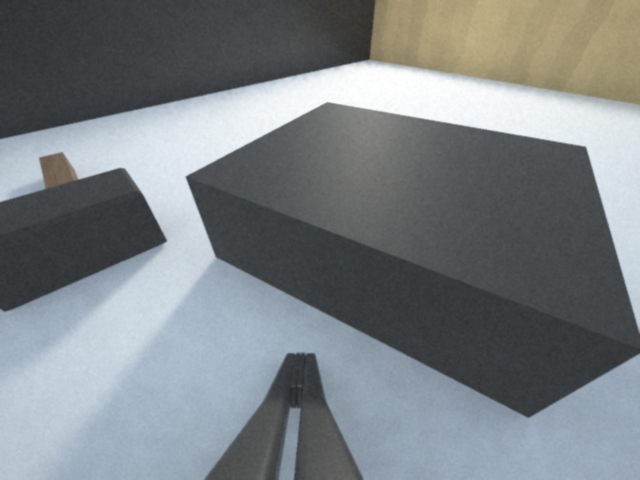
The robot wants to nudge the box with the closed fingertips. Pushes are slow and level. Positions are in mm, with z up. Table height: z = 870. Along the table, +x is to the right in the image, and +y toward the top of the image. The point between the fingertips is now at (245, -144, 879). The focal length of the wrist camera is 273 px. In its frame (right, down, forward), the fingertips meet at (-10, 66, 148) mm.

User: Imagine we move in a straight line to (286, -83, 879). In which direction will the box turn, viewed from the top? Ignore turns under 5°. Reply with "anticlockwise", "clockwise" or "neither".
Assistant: neither

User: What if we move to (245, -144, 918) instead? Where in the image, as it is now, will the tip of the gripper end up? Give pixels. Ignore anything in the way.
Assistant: (296, 323)

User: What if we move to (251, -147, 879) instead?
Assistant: (311, 366)
